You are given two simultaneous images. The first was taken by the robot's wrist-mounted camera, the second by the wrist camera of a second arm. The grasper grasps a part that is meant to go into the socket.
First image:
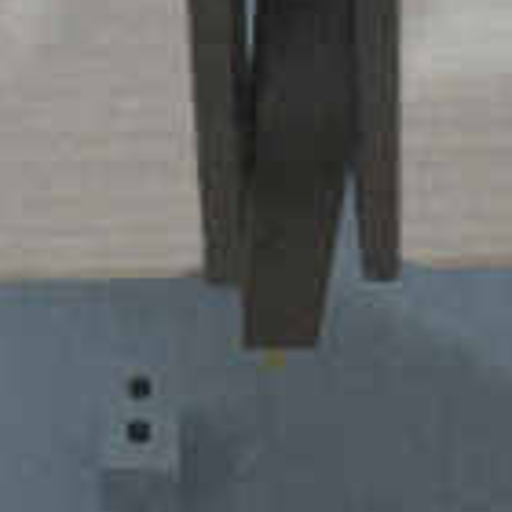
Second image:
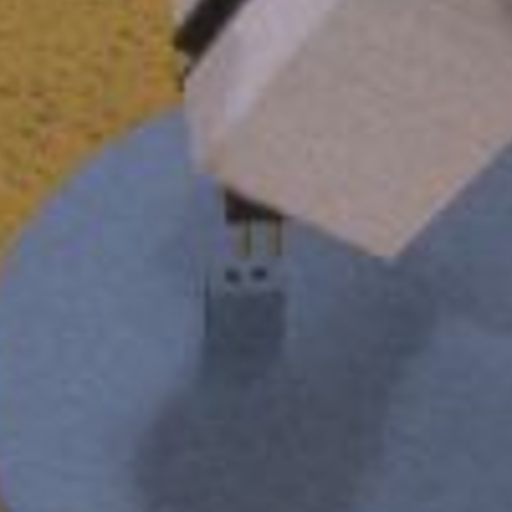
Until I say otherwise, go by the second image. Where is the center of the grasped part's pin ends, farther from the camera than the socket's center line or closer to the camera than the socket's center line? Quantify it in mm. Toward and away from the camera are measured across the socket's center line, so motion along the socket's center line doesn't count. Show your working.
The second image: bottom at (258, 257), socket at (246, 274)
The first image: bottom at (272, 339), socket at (139, 409)
Let g be the gap along the axis, d the offset away from the second image's camera, and s the offset to the right in the second image
s ≈ 1.4 mm
In the second image it looks 2.1 mm out along the axis: 0.65 g + 0.76 d = 2.1
In the first image it looks 8.9 mm across the axis (right is positive): -0.98 d + 0.18 s = 8.9
Solving: g = 13.5 mm, d = -8.8 mm
Answer: 8.8 mm closer
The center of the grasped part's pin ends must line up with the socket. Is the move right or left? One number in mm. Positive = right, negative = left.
-1.4
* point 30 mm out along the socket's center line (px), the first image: (136, 225)
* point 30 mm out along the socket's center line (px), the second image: (254, 96)
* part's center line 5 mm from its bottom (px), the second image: (260, 226)
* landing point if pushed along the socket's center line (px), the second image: (254, 331)
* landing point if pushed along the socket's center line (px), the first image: (259, 409)
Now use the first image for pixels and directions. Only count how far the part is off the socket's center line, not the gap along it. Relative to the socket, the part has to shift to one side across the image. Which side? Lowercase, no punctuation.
left
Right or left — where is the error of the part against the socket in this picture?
Right
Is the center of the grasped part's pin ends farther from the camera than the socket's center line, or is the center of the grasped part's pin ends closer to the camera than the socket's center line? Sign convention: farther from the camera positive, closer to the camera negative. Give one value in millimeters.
0.8
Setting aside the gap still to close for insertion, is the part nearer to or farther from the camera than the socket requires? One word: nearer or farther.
farther
